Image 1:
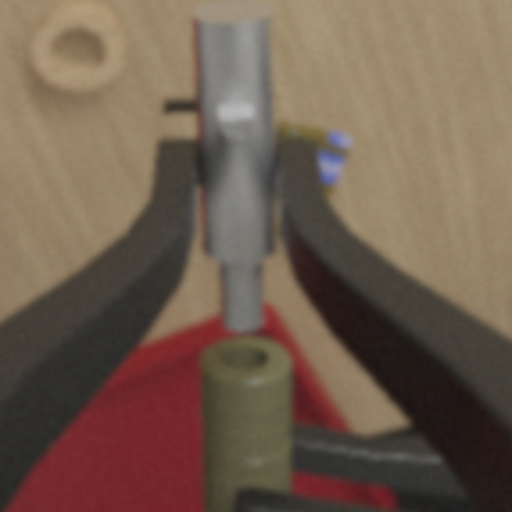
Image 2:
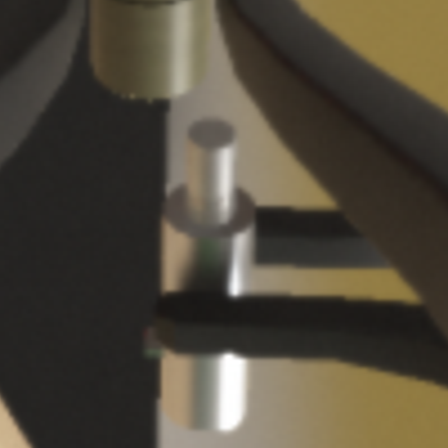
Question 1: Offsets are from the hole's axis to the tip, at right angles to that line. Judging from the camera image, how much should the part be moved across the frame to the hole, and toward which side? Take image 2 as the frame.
5.9 mm toward the left
